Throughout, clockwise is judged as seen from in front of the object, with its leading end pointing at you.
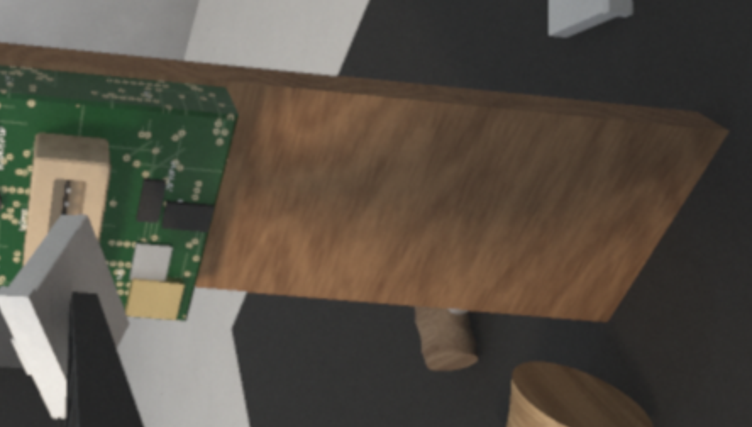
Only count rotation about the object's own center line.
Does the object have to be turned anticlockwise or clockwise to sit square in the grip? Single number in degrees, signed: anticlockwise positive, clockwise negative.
24
